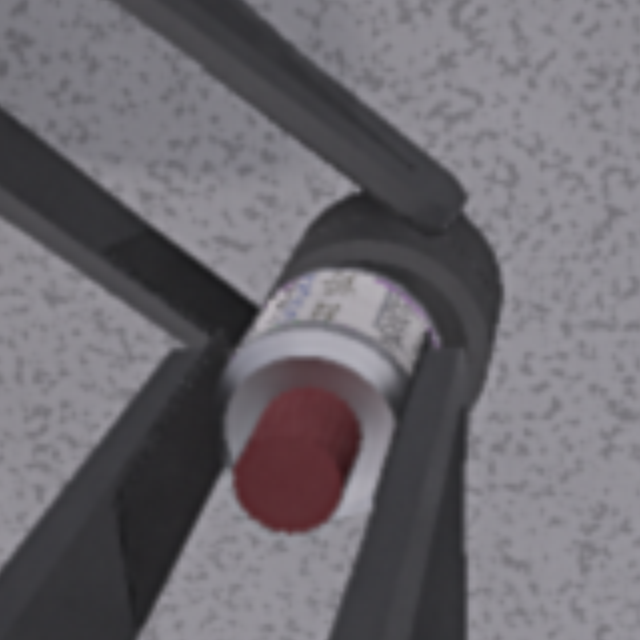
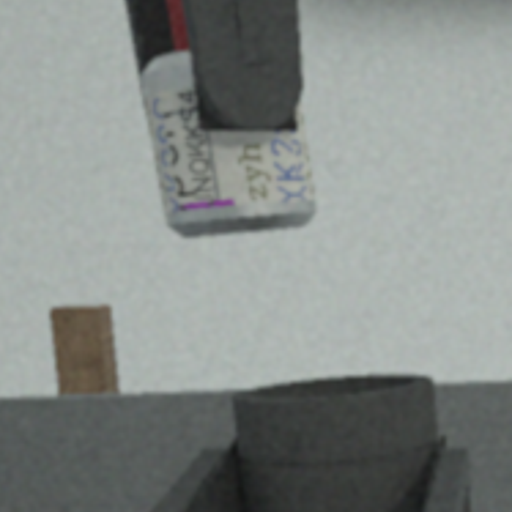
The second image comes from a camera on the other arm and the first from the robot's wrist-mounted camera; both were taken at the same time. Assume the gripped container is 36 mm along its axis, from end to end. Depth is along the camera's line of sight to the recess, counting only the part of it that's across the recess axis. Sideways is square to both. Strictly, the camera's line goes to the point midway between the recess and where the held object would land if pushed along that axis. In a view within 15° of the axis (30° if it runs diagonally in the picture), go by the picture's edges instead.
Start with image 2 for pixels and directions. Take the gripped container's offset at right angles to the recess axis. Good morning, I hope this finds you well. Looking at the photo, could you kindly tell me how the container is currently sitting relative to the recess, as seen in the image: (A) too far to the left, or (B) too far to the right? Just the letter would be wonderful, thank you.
A

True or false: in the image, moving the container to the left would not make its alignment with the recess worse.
False

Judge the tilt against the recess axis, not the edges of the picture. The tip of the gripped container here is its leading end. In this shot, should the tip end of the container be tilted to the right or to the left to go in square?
It should be tilted to the left.

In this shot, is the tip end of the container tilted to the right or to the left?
It's tilted to the right.

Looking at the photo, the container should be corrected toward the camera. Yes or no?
No

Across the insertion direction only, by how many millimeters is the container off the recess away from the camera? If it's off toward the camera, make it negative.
-2 mm
